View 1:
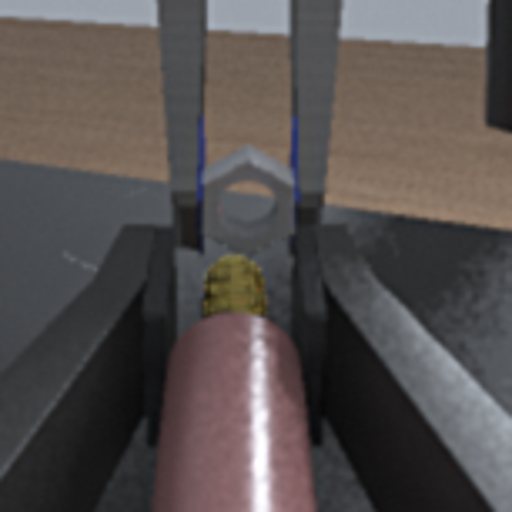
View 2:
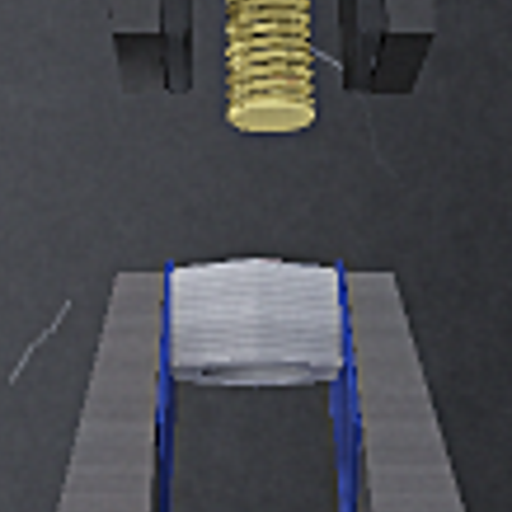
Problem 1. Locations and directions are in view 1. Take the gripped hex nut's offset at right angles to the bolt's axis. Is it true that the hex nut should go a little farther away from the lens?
Yes
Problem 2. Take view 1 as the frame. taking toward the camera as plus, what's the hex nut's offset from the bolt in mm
+4.9 mm
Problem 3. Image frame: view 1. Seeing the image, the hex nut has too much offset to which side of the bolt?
The right
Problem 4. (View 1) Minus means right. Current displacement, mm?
-2.0 mm
